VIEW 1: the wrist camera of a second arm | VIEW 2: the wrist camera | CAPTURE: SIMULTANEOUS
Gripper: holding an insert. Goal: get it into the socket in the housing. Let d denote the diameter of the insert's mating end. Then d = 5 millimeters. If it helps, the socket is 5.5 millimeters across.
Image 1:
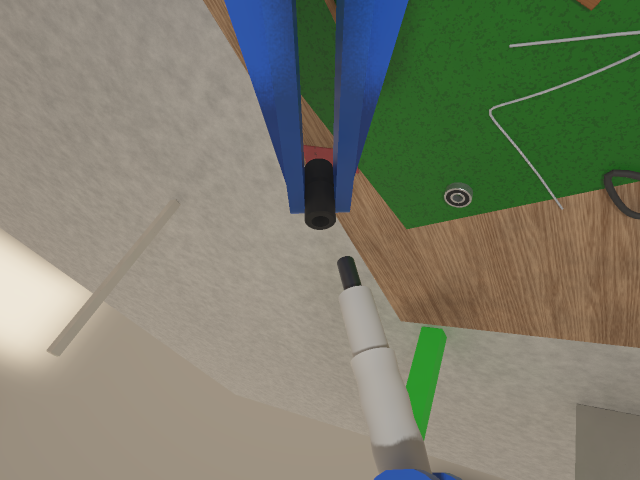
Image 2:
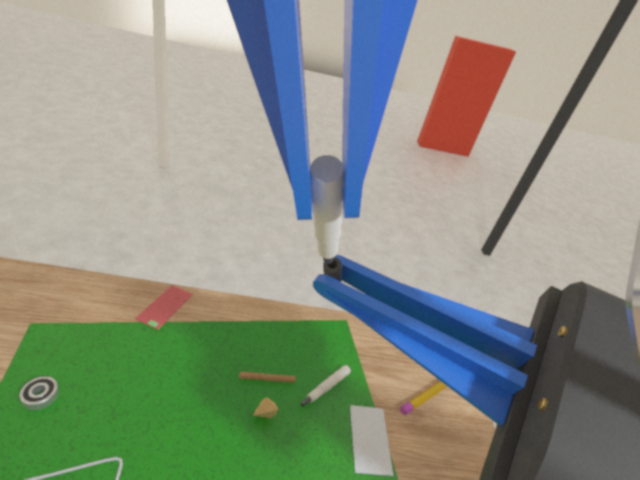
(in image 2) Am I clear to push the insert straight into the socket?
No. Tilt the insert's tail end 10.9° to the far side, pivoting on its tip. Shift the insert 2.1 mm right and 6.5 mm to the far side. Then slide it straight in.
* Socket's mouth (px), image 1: [320, 221]
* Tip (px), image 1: [345, 261]
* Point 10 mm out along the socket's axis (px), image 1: [321, 249]
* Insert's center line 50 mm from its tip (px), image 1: [401, 459]
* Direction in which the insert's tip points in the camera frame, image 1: [-0.18, -0.75, 0.63]
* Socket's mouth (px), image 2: [332, 264]
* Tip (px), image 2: [328, 258]
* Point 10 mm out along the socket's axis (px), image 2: [332, 253]
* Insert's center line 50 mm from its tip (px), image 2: [327, 205]
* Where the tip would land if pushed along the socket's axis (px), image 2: [328, 275]
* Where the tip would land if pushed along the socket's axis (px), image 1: [342, 217]
